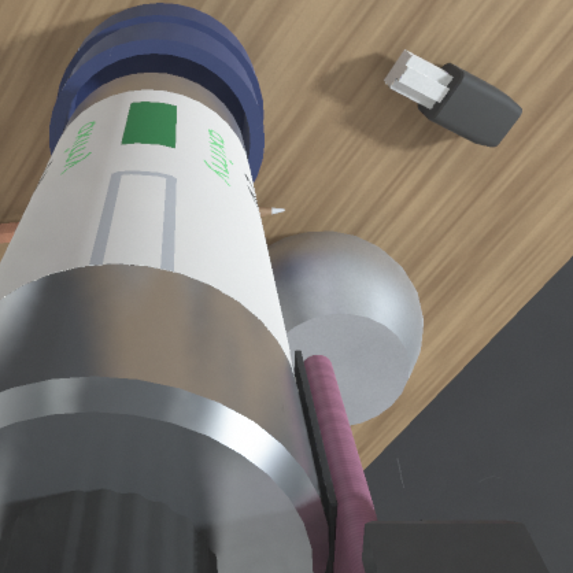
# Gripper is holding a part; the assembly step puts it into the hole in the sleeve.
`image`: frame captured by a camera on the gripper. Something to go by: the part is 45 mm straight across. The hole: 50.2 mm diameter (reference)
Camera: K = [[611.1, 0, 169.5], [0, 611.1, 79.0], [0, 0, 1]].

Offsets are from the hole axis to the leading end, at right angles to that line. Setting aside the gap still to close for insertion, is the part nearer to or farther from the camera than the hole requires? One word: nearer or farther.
nearer

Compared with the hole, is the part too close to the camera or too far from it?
Too close

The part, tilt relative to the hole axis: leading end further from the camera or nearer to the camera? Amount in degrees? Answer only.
0 deg
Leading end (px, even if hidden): (153, 156)
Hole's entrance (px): (156, 143)
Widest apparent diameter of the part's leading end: 166 px
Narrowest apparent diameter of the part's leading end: 150 px
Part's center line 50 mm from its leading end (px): (138, 285)
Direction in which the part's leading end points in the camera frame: [0.02, -0.31, 0.95]
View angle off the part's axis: 26 deg
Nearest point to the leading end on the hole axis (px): (153, 165)
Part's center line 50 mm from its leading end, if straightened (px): (137, 285)
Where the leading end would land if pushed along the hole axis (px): (155, 136)
